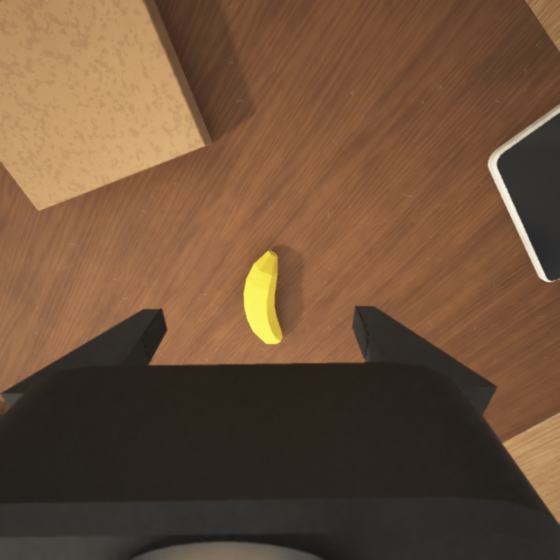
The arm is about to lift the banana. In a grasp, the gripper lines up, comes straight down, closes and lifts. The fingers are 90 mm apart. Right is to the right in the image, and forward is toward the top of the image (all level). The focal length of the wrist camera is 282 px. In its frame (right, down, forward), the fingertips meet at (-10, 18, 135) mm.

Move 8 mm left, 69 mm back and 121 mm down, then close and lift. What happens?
It's held firmly, and lifts cleanly.

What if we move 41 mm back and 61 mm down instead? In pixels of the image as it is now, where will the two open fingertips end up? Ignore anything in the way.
(204, 314) and (327, 312)

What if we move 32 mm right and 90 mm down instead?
(248, 247) and (367, 245)
